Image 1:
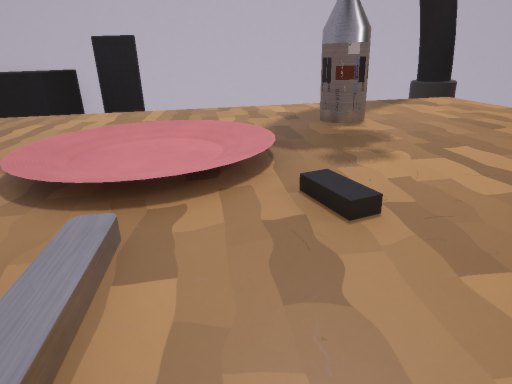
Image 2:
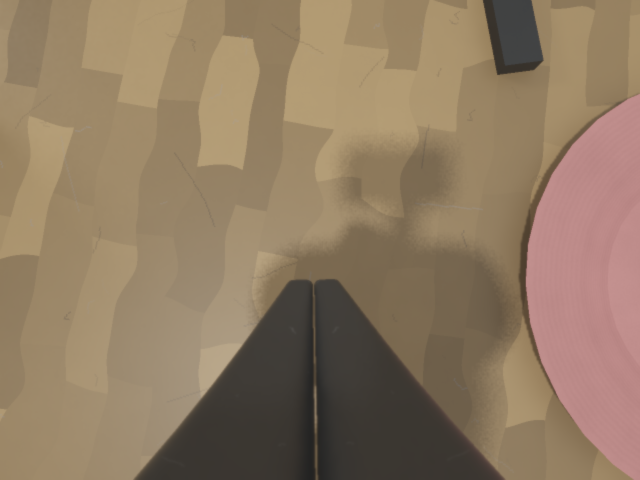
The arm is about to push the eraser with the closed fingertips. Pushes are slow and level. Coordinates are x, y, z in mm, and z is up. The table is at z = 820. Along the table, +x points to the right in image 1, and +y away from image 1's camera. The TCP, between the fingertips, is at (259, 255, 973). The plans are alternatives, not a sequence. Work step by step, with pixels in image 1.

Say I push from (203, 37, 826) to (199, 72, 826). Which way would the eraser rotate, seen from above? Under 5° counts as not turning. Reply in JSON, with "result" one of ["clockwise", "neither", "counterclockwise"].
Center of mass: (337, 191)
Path: (376, 231) to (347, 201)
The line of the push goes through the center of mass.
That leaves almost no lever to turn it.
Answer: {"result": "neither"}

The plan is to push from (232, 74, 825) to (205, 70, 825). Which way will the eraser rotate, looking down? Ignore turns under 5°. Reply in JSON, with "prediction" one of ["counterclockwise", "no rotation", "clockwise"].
Center of mass: (337, 191)
Path: (408, 199) to (359, 203)
Looking along the push, its line passes 19 mm left of the center of mass.
Pushing on the left turns it clockwise.
Answer: {"prediction": "clockwise"}

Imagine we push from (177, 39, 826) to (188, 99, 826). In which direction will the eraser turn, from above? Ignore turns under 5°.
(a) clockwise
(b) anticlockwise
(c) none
Center of mass: (337, 191)
Path: (317, 232) to (318, 185)
Looking along the push, its line passes 10 mm left of the center of mass.
Pushing on the left turns it clockwise.
Answer: a

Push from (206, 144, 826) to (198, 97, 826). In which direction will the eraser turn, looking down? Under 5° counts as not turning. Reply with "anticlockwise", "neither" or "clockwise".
Center of mass: (337, 191)
Path: (333, 163) to (336, 186)
The line of the push goes through the center of mass.
The fingertip meets that side 57° from head-on, so it slides along it, and the force ends up right of the center of mass.
That turns it counterclockwise.
Answer: anticlockwise
